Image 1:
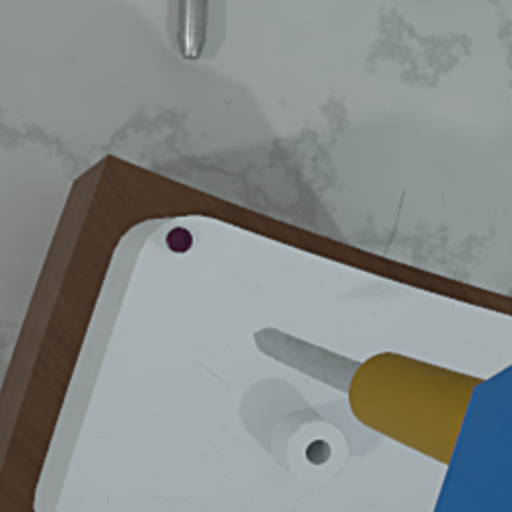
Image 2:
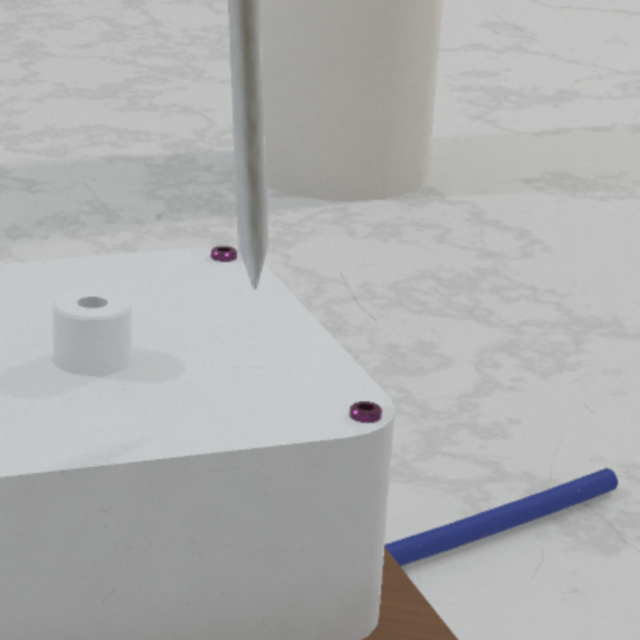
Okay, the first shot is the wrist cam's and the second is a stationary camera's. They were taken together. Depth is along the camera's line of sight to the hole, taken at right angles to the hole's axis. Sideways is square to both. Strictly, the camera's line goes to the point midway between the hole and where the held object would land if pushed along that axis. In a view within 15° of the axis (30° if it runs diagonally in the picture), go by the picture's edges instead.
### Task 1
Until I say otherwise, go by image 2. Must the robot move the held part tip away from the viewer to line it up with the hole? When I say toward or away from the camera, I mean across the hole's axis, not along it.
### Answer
yes
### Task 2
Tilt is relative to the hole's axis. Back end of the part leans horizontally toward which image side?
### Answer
Left
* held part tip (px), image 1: [254, 334]
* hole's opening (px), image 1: [318, 452]
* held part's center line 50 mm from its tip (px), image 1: [425, 406]
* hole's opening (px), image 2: [92, 302]
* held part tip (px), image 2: [255, 288]
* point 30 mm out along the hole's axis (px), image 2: [92, 93]
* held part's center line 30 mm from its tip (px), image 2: [246, 67]
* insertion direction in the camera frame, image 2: [-0.02, 0.90, 0.43]
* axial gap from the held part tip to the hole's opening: 6.7 mm
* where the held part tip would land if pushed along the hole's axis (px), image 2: [253, 334]
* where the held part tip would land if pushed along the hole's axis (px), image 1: [243, 329]
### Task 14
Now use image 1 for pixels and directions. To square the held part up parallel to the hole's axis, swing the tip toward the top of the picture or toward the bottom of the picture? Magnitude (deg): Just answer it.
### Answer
down, 1°
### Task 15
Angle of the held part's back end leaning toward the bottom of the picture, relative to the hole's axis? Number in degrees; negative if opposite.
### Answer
1
